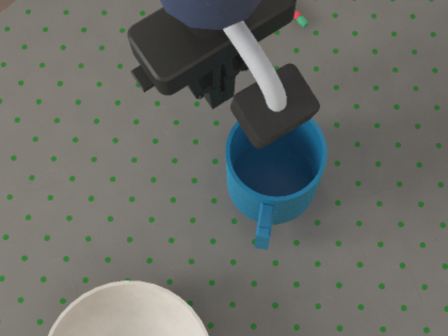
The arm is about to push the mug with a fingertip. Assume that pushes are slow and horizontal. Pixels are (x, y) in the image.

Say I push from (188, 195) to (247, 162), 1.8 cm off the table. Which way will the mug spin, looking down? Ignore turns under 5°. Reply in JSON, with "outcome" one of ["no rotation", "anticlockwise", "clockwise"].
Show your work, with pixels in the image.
In the image, it goes mostly right.
The center of mass is at (272, 175). Projected to the push's height, it's at (271, 181).
The push's line passes above the center of mass.
Pushing right, above the center of mass, turns it clockwise.
Answer: {"outcome": "clockwise"}
